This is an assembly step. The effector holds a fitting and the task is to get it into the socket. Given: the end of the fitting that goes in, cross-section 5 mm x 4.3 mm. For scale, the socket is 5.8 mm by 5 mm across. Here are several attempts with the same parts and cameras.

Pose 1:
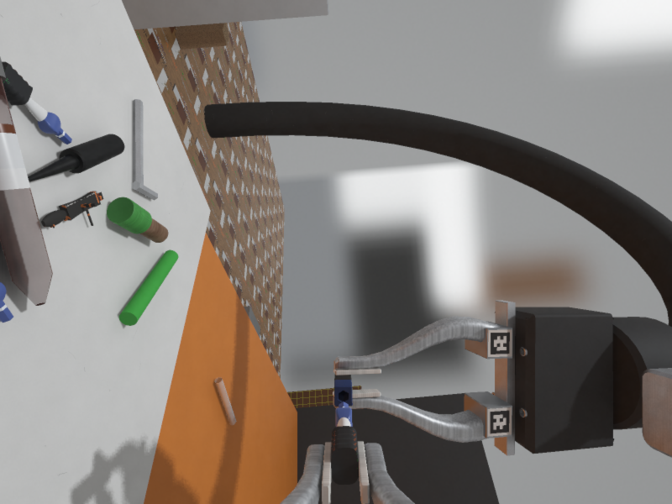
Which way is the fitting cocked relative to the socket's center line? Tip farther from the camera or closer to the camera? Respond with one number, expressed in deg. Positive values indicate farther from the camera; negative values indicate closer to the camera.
0

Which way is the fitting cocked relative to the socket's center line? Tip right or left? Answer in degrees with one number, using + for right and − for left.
0

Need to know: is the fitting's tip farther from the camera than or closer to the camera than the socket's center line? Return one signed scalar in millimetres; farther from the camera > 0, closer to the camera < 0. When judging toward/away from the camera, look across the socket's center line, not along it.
0

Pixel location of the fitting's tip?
[343, 406]

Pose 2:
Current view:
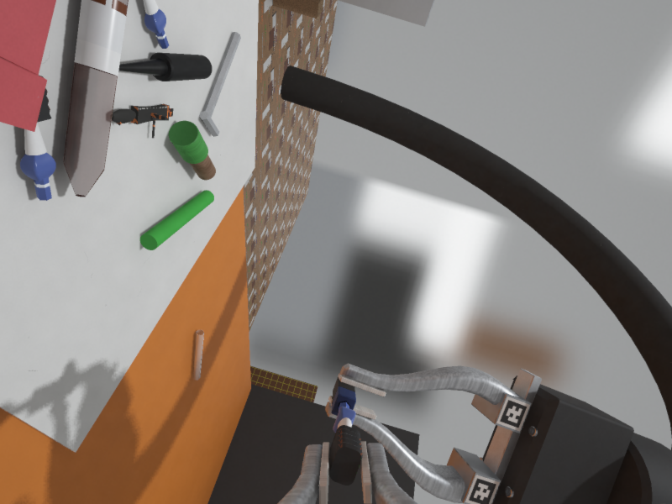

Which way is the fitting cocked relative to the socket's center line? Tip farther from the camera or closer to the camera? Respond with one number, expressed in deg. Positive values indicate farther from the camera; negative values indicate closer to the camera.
0

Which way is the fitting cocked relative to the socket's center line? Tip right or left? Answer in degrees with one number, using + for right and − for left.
0

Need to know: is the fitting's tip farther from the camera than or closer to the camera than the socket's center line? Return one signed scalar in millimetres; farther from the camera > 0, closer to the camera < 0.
0

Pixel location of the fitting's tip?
[344, 407]

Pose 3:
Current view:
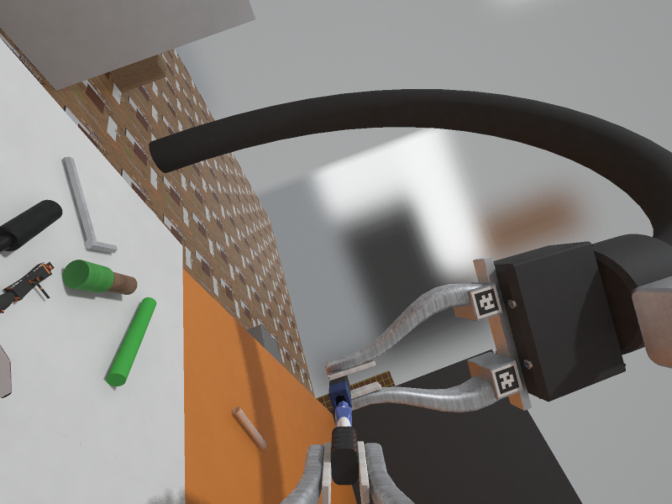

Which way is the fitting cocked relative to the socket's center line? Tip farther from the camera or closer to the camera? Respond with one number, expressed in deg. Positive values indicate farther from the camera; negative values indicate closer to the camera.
0

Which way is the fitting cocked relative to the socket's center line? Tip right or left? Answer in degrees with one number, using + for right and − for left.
0

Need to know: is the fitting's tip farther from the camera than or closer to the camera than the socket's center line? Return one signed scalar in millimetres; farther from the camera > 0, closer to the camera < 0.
0

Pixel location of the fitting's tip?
[343, 405]
